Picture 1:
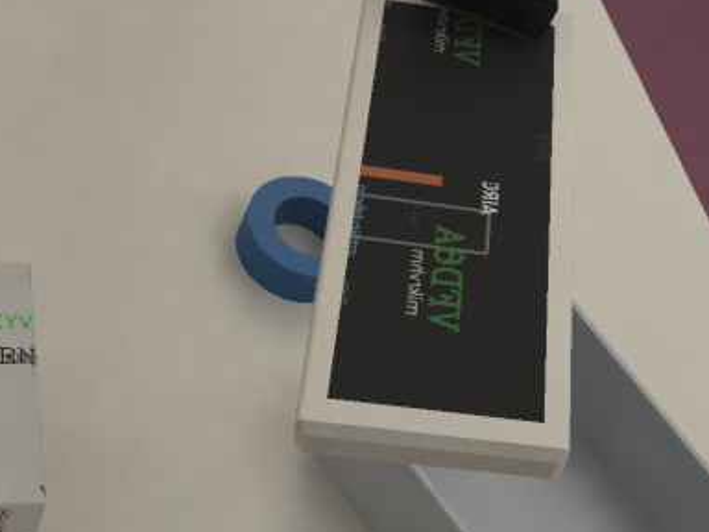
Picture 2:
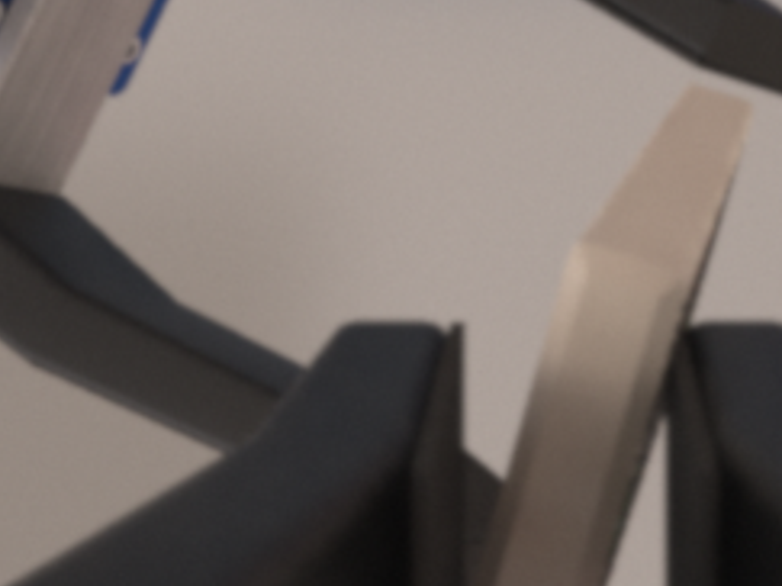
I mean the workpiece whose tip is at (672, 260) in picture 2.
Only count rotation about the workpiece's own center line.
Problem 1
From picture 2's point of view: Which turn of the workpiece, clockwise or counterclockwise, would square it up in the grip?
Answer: counterclockwise
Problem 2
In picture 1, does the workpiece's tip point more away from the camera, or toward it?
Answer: toward
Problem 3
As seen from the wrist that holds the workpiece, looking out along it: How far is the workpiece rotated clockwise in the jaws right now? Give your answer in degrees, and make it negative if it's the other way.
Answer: 16
